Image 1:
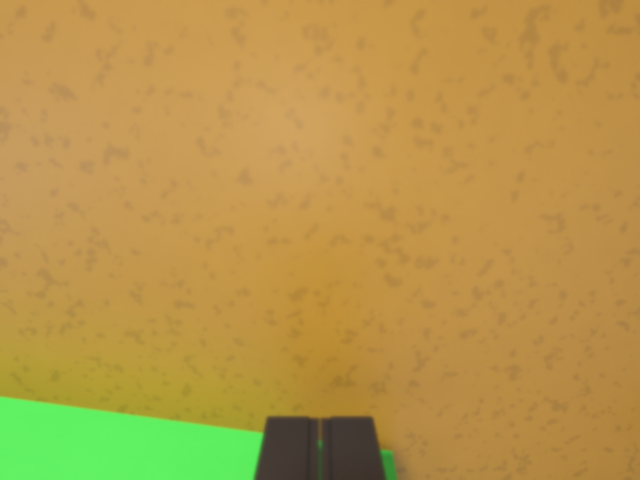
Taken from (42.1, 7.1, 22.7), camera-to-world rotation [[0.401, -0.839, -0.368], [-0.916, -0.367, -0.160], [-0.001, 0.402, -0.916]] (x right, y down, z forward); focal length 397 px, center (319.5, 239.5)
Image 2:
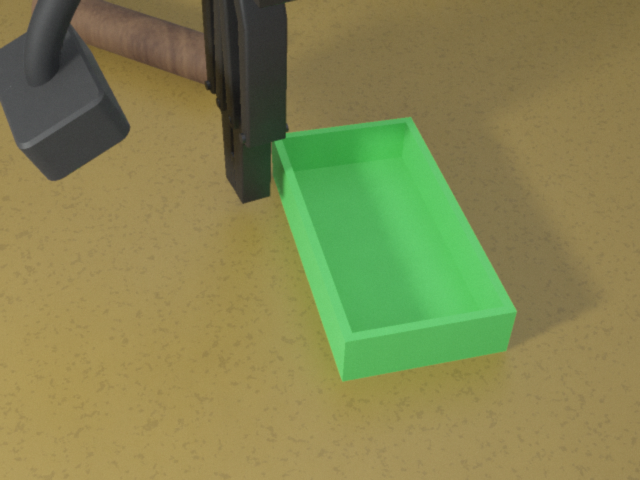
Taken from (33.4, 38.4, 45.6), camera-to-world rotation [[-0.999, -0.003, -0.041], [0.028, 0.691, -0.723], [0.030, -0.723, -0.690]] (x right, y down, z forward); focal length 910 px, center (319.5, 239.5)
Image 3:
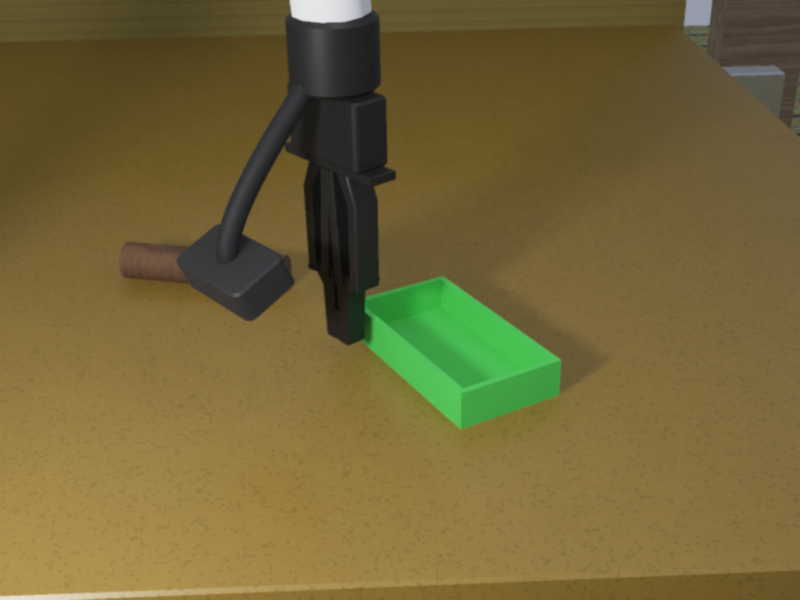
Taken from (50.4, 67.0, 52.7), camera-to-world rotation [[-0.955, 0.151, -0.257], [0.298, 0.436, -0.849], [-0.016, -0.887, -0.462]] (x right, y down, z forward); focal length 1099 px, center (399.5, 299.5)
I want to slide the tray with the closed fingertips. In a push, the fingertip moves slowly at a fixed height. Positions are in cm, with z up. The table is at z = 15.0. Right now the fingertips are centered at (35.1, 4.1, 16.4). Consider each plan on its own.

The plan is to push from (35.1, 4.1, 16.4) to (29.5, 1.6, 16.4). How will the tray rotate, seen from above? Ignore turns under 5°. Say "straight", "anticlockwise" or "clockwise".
clockwise

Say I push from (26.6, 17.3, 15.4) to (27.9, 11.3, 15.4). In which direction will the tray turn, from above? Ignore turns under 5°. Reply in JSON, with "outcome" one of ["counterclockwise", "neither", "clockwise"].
{"outcome": "neither"}
